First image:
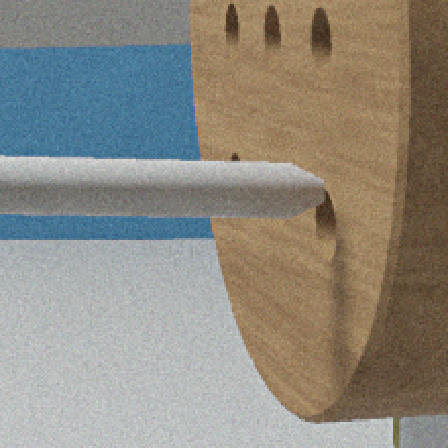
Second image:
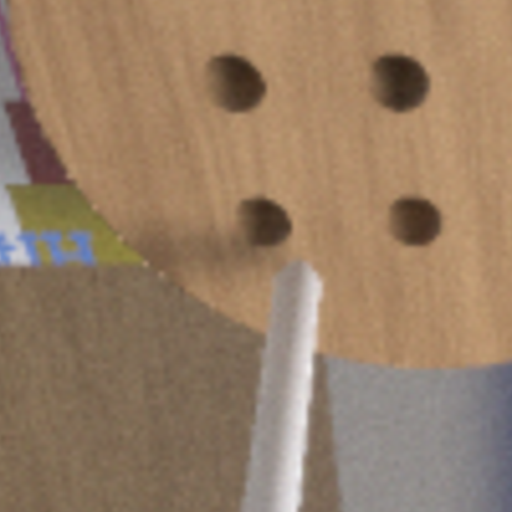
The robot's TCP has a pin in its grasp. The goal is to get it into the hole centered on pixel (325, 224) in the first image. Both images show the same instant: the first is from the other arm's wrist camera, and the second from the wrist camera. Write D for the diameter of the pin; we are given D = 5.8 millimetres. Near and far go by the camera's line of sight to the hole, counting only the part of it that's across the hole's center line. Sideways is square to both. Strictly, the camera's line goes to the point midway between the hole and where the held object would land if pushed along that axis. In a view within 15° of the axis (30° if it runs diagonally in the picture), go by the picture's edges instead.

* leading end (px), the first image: (320, 191)
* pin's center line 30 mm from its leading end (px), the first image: (39, 185)
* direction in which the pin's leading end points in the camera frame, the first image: [0.98, 0.04, 0.19]
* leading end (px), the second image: (299, 266)
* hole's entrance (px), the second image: (261, 222)
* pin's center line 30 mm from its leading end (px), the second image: (279, 432)
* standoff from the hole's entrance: 0.0021 m
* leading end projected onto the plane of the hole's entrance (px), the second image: (301, 257)
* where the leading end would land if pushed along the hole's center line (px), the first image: (339, 190)
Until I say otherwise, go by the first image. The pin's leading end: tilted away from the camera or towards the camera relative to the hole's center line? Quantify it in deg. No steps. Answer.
away, 5.1°
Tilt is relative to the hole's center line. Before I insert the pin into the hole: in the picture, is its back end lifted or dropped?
Lifted
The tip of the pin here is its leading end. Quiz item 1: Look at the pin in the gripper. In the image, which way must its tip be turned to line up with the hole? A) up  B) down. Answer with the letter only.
A
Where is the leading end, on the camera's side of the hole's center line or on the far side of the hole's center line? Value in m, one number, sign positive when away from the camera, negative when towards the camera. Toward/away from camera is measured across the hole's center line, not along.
-0.0061
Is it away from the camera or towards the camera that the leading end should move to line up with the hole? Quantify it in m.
away, 0.0061 m
